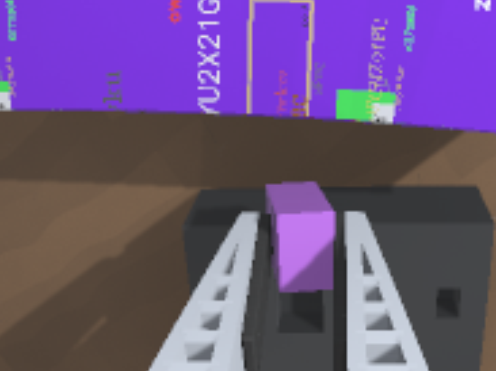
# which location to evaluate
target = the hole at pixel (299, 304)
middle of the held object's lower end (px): (291, 217)
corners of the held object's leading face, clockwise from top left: (265, 184), (314, 181), (316, 248), (268, 252)
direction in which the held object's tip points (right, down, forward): [-0.10, -0.35, 0.93]
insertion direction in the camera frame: [0.08, -0.47, 0.88]
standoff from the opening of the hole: 11 mm
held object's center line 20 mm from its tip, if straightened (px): (284, 258)
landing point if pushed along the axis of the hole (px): (294, 199)
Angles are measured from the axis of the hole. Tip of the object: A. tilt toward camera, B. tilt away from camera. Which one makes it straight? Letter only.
A
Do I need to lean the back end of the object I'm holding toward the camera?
No.
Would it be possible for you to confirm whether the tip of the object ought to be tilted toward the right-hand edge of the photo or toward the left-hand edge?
It ought to be tilted toward the right-hand edge.
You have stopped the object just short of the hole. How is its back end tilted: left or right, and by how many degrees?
Right, 9.5°
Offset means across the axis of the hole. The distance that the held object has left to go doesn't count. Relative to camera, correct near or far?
Far
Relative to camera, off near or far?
Near
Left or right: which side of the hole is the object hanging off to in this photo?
left
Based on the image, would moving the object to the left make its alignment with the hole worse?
Yes
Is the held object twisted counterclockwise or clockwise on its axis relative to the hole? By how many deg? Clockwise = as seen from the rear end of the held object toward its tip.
clockwise, 0.8°
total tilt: 12.5°
